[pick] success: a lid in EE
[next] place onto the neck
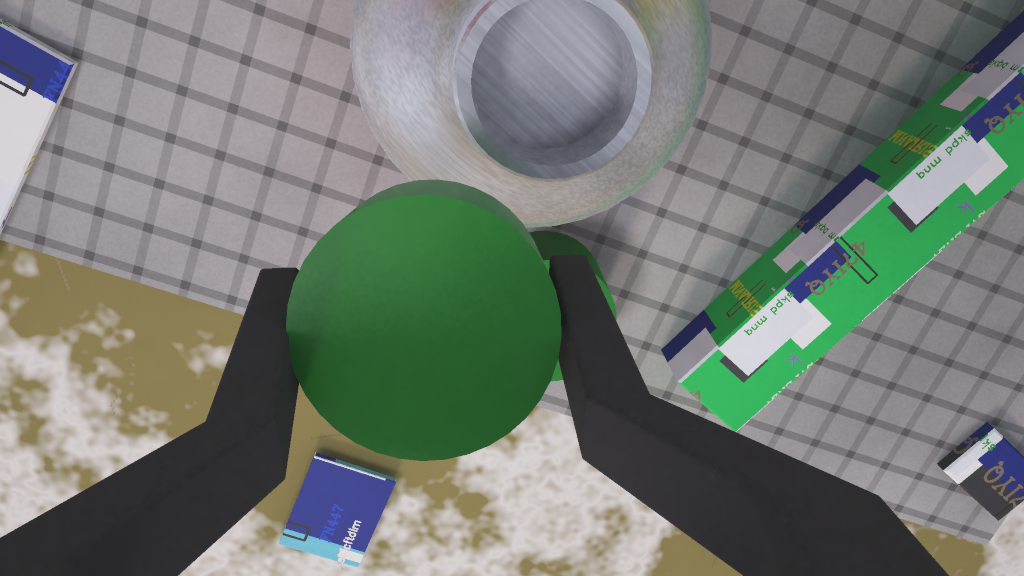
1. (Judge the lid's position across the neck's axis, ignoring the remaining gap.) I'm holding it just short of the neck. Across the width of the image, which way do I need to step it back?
To the right.
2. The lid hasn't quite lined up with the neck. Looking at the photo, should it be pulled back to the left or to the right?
It should be pulled back to the right.
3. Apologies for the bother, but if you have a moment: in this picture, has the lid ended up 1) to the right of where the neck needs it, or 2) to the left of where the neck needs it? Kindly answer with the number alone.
2
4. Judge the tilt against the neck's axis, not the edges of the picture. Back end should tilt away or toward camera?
away
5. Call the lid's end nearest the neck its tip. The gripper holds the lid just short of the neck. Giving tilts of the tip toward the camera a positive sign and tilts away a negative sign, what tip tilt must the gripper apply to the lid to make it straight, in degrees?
+10°
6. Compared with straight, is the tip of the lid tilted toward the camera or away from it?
The tip is tilted 10° away from the camera.
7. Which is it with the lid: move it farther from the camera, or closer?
Move it closer to the camera, 25.5 mm.
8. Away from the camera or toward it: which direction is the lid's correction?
Toward the camera.
